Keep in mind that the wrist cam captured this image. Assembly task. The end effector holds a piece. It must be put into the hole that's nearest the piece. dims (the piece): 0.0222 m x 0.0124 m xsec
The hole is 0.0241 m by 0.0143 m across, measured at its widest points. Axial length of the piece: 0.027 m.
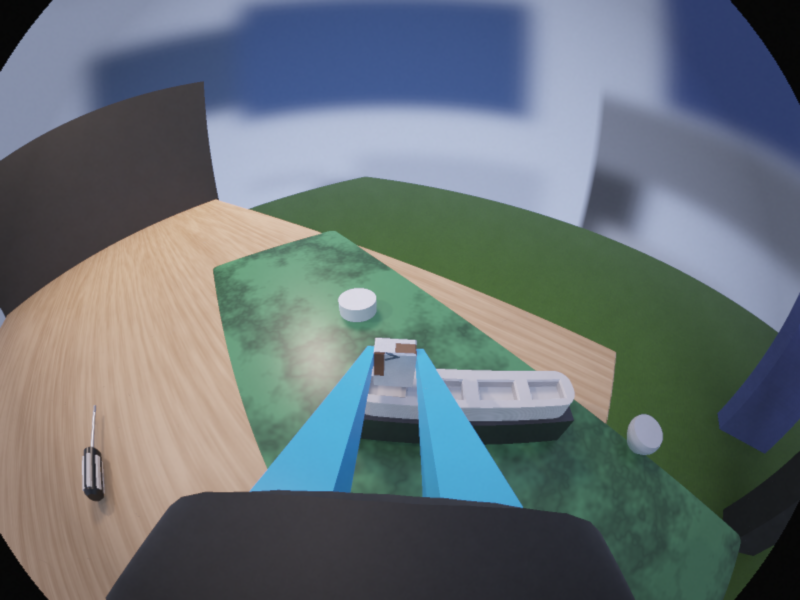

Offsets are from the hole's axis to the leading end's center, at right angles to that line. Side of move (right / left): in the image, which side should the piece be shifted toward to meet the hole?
Left

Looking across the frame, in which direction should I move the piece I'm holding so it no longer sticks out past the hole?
To the left.

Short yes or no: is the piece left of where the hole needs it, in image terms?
No

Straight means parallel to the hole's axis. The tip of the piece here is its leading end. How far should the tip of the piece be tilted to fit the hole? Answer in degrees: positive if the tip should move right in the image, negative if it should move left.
+2°
